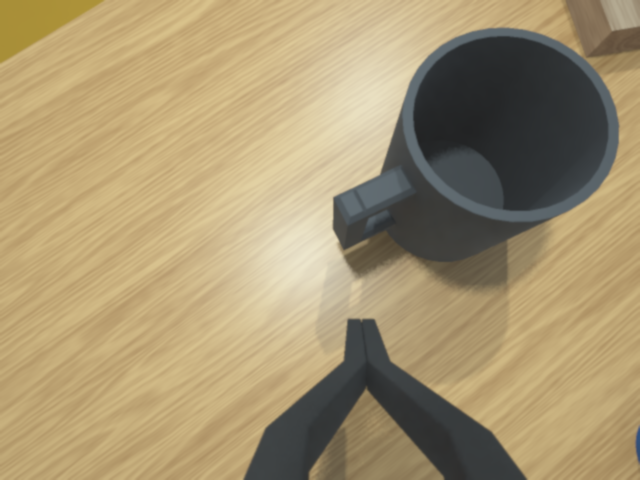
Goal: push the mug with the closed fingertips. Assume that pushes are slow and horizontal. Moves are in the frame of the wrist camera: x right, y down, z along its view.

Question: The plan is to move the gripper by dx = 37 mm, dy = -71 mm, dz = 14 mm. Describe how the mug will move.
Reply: It slides, and turns clockwise by about 20° (seen from above).
